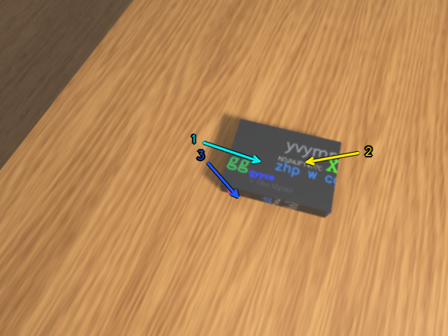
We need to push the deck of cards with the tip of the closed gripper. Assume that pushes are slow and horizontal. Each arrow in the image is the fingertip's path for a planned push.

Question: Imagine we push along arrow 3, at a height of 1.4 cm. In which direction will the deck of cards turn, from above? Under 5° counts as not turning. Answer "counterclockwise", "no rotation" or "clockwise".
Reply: counterclockwise
